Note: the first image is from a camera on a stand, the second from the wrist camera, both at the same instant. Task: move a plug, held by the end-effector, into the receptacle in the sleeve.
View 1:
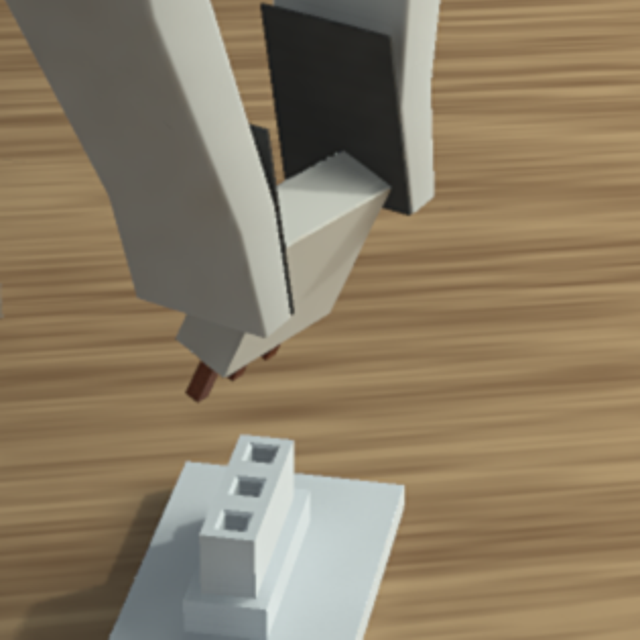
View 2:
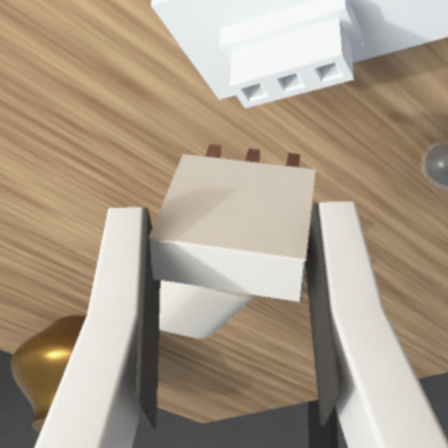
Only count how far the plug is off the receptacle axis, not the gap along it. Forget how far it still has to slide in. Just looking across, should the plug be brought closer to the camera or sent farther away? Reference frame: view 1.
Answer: closer

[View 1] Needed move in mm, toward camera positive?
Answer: 10.7 mm

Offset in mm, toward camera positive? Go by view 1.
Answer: -10.7 mm

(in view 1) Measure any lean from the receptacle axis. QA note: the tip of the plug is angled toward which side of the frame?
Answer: Left

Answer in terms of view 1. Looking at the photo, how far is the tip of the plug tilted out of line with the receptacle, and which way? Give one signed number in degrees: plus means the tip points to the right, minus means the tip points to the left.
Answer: -20°

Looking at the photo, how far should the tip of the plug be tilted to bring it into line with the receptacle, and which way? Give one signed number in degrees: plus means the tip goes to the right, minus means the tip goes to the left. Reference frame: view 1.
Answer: 20°

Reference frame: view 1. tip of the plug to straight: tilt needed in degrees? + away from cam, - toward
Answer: -7°

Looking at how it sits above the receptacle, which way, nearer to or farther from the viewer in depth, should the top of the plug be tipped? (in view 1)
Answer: Away from the viewer

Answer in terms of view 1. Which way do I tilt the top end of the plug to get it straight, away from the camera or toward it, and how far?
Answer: Away from the camera, 7 degrees

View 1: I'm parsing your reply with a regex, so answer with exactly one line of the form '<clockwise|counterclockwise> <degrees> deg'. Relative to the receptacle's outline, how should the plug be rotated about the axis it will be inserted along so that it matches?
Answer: counterclockwise 24 deg

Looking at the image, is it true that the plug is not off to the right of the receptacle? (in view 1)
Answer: Yes
